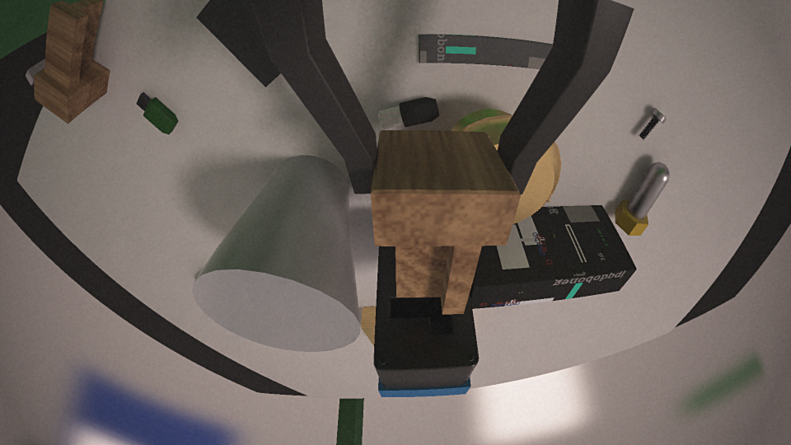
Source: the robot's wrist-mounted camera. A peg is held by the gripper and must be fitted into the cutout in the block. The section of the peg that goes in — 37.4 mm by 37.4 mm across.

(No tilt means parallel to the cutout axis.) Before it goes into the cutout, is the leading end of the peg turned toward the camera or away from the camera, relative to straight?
toward

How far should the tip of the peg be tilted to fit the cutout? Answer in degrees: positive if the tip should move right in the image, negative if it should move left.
+2°

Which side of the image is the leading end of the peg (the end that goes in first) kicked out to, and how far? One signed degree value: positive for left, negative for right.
2°

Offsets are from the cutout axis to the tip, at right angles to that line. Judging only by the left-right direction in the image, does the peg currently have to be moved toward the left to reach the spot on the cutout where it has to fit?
Yes

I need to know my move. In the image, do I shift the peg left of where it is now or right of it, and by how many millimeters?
Left of it, 4.6 mm
